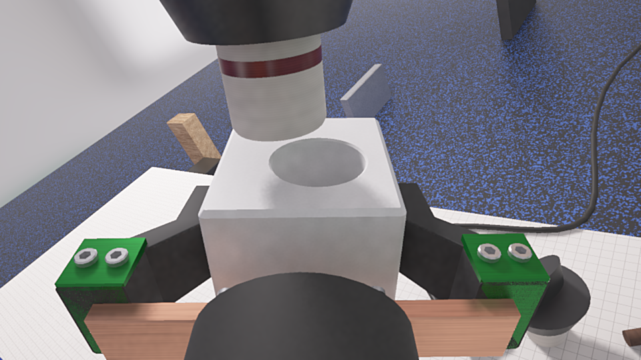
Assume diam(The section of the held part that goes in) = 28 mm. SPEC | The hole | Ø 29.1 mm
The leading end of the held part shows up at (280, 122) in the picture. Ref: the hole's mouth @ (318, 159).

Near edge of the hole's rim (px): (321, 185)
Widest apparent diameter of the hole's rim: 95 px
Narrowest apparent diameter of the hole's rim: 47 px
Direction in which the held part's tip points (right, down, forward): [0.08, 0.86, 0.50]
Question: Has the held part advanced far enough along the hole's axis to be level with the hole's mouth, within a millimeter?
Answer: No
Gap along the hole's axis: 11.1 mm
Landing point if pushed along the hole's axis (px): (282, 155)
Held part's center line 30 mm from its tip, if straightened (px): (272, 15)
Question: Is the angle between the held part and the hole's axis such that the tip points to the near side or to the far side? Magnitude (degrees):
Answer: Near side, 2.3°
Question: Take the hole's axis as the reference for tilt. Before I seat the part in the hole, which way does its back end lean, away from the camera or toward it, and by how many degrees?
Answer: Away from the camera, by 2.3 degrees.
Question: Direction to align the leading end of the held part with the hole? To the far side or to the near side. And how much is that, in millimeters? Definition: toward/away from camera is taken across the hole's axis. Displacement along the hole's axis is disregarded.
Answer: Near side, 3.9 mm
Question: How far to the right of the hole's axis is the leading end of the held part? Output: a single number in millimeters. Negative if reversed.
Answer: -11.1
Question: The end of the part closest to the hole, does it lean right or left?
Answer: It leans right.
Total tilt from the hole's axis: 4.6°
